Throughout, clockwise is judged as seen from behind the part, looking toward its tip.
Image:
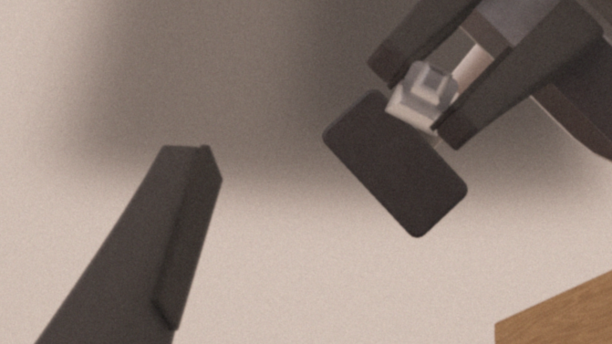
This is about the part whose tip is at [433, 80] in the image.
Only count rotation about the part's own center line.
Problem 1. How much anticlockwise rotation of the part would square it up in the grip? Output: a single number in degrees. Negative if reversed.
16.8
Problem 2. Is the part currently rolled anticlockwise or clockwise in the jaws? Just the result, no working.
Clockwise
